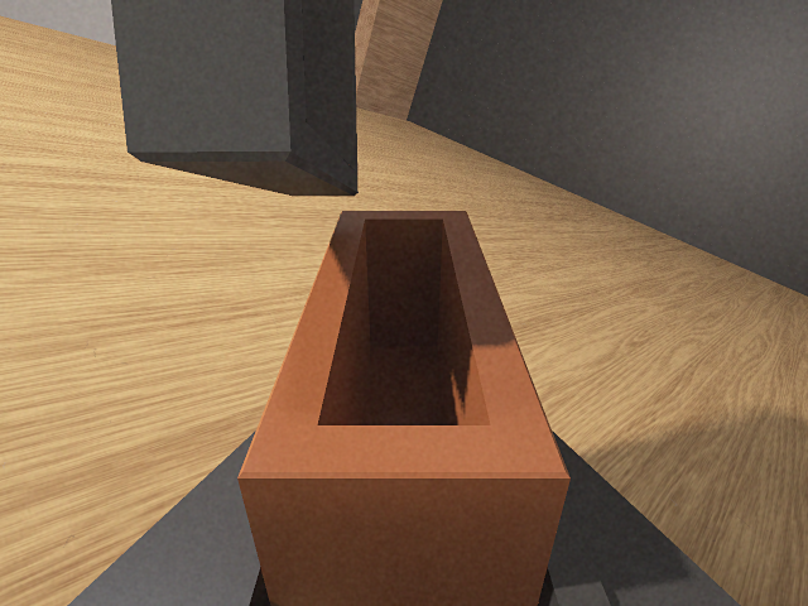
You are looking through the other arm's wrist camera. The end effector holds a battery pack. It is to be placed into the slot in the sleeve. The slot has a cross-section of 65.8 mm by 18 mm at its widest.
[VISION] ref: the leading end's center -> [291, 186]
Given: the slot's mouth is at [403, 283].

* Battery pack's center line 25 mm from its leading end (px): [283, 19]
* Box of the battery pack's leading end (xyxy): [141, 161, 354, 196]
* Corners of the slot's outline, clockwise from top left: [365, 219], [442, 219], [490, 425], [317, 425]
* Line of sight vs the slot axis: 63°
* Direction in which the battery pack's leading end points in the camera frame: [0.00, 0.98, 0.18]

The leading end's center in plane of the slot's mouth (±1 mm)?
No
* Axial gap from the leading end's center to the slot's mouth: 1.44 cm
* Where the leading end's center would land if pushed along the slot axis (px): [301, 265]

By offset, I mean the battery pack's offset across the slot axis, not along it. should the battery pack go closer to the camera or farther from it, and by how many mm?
closer to the camera, 9.2 mm

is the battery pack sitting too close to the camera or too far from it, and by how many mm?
too far from the camera, 9.2 mm

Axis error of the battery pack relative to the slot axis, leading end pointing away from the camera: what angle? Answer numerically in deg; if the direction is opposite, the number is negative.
-19

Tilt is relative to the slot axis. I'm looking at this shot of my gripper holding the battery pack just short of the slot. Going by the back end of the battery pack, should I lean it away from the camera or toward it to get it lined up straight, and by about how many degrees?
Toward the camera, 19°
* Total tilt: 19°
